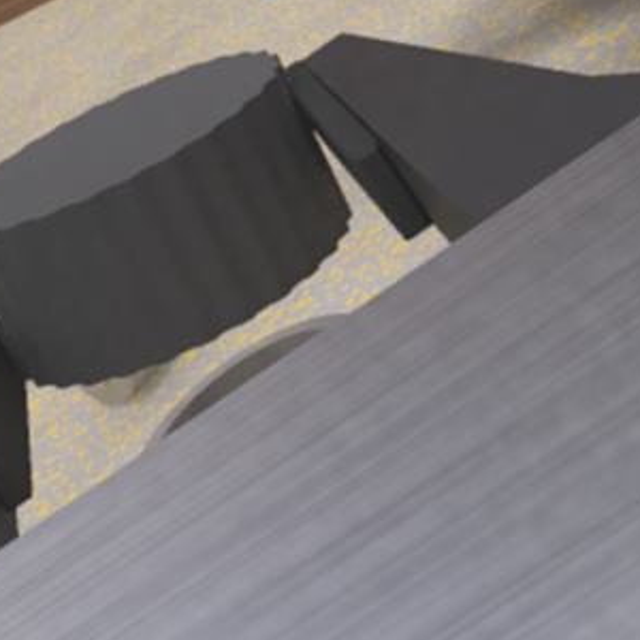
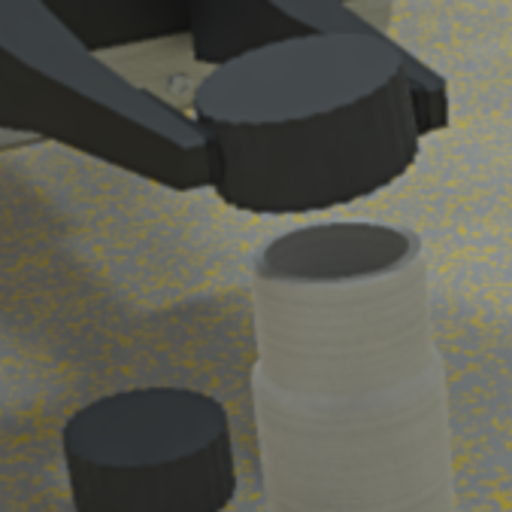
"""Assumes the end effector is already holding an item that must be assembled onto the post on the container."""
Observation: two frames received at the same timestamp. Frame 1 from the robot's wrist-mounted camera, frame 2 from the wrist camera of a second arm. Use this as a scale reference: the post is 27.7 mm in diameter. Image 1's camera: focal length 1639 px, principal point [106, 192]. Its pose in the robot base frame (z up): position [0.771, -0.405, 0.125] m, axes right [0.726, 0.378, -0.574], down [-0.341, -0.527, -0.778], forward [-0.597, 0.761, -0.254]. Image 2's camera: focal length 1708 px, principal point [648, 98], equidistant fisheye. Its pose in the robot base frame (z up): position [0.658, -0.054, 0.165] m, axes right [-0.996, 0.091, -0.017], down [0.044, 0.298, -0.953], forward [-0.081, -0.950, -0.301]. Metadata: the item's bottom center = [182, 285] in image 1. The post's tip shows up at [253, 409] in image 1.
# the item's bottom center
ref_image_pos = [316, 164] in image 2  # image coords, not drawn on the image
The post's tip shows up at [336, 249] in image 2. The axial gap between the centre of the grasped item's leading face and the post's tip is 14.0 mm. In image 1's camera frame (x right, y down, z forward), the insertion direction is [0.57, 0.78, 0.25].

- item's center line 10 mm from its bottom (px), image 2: [303, 104]
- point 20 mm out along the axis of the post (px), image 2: [326, 125]
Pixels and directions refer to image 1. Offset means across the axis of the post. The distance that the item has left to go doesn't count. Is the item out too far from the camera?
No
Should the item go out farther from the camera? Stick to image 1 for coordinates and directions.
Yes
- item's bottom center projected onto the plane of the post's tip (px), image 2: [323, 249]
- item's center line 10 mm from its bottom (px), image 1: [131, 186]
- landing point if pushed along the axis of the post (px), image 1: [270, 405]
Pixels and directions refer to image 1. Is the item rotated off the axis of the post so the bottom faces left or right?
left
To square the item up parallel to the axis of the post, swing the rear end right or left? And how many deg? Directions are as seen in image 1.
9 deg left
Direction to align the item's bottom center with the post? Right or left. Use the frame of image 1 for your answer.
left
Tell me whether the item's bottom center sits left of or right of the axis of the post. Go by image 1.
right
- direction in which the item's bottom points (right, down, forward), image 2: [0.12, 0.90, 0.41]
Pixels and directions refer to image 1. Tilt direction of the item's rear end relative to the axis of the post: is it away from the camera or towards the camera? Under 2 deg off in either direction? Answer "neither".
neither
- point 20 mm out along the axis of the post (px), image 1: [126, 238]
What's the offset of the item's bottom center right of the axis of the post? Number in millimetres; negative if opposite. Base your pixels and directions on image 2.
-2
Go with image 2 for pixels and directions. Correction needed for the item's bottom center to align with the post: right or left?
right
